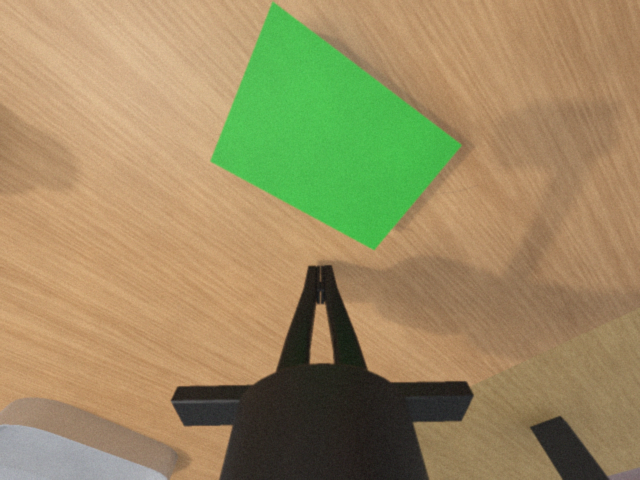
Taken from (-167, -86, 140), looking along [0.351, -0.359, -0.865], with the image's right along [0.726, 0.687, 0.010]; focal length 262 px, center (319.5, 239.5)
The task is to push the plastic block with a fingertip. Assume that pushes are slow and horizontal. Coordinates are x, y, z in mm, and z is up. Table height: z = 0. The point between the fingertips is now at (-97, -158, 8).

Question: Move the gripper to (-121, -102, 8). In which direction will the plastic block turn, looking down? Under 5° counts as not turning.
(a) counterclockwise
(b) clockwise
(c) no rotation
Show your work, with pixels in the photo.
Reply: The push goes from (320, 272) to (361, 184).
In the photo, it goes mostly up.
The center of mass is at (332, 145).
The push's line passes right of the center of mass.
Pushing up, right of the center of mass, turns it counterclockwise.
Answer: a

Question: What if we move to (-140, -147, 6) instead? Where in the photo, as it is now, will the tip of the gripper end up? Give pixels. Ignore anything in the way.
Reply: (279, 216)

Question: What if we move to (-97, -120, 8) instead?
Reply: (365, 233)
